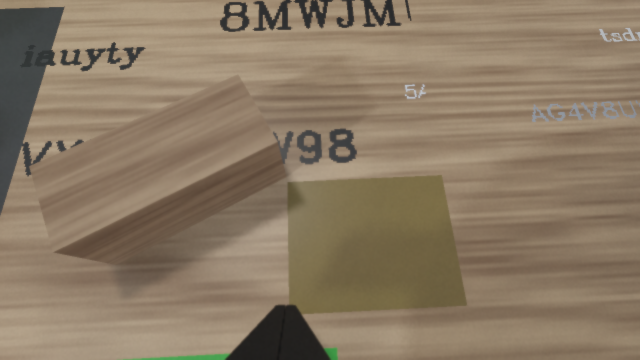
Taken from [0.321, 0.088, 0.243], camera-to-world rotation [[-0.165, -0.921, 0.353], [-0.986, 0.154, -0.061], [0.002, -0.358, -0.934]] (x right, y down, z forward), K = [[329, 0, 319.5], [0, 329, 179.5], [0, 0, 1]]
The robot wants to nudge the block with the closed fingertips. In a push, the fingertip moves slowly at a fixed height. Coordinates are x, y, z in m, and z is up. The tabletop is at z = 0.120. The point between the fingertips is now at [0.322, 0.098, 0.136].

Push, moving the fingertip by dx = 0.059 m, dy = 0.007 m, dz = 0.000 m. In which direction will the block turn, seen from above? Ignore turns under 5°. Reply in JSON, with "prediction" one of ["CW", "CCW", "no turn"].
{"prediction": "CCW"}
